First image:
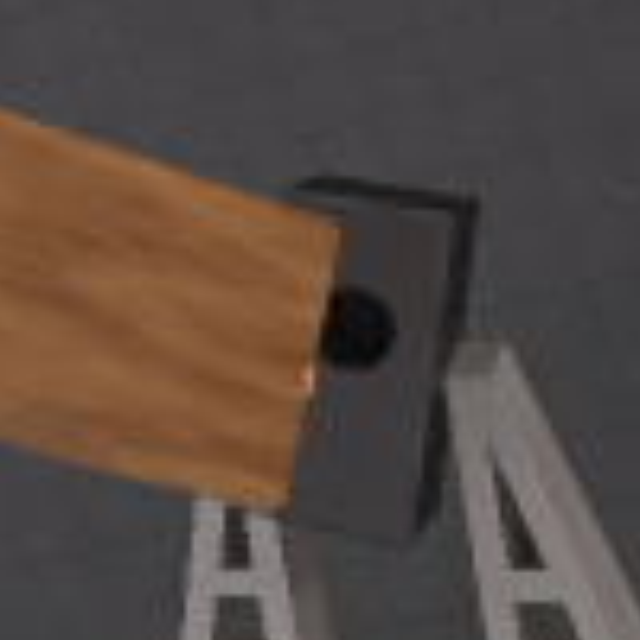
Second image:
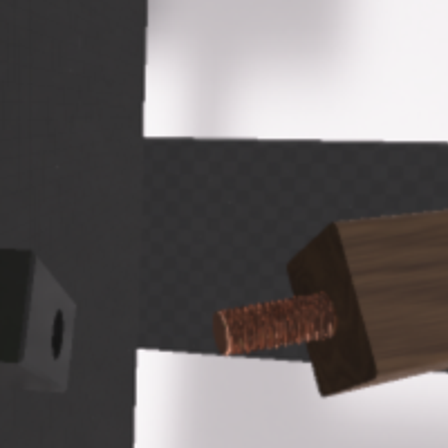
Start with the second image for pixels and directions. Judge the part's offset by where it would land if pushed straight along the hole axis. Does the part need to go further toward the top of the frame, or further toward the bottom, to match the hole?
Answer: Further toward the bottom
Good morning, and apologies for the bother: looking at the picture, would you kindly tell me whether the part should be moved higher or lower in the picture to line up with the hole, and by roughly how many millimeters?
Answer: Lower, by 2 mm
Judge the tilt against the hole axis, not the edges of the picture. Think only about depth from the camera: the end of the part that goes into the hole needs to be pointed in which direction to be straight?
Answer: Away from the camera
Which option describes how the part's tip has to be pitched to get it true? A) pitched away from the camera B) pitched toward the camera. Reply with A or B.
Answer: A
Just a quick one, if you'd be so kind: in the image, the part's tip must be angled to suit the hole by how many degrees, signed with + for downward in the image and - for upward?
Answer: -14°
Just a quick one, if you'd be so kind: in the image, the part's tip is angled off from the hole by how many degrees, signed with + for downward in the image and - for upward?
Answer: +14°
